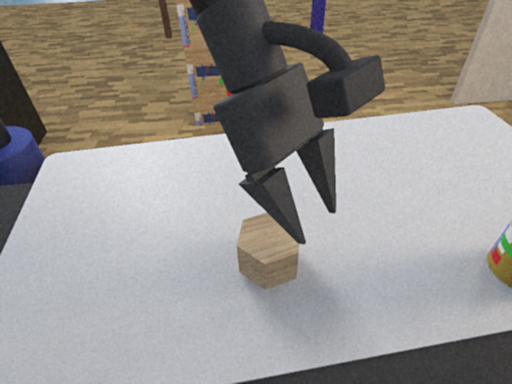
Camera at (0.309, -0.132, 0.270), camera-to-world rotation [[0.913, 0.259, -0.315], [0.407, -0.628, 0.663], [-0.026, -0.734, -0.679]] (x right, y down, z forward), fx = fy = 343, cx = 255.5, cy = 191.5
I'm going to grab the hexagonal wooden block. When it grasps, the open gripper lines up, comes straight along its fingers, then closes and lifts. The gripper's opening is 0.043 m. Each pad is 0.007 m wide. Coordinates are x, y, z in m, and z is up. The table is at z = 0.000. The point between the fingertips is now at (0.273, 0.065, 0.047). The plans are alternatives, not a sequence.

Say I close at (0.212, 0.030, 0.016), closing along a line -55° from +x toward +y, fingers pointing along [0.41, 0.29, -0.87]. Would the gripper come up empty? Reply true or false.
true

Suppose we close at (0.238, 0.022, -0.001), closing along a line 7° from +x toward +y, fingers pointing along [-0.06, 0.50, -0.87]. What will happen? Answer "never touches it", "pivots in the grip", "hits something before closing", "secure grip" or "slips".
hits something before closing

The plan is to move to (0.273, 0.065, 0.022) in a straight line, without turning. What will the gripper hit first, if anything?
The hexagonal wooden block

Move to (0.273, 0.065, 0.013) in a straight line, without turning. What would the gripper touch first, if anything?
The hexagonal wooden block

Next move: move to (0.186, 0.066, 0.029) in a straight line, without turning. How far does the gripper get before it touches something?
About 0.034 m
